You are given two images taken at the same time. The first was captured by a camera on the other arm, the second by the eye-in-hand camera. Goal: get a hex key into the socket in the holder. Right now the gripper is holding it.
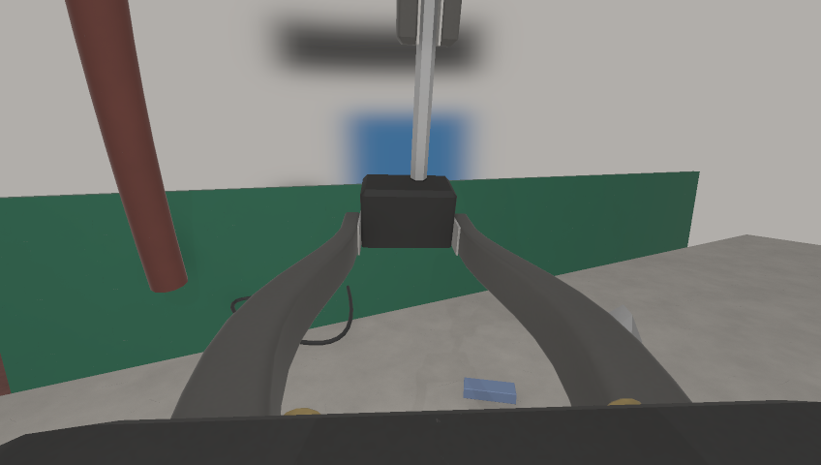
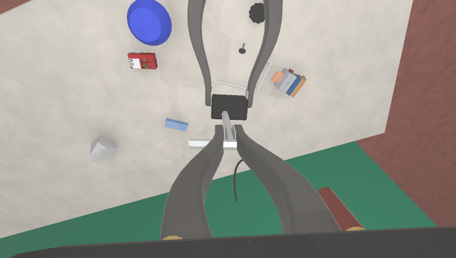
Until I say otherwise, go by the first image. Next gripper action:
It's lined up and straight, so guide it straight in.
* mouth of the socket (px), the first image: [418, 179]
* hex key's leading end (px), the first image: [418, 178]
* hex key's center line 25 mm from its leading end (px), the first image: [422, 111]
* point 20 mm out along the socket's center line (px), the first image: [421, 126]
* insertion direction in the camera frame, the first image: [-0.04, 0.89, 0.46]
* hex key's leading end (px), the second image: [224, 113]
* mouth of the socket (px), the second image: [224, 113]
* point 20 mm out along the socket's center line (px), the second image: [226, 119]
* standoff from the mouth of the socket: 0.2 mm
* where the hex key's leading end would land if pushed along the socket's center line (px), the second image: [224, 113]
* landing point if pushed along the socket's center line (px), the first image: [418, 179]
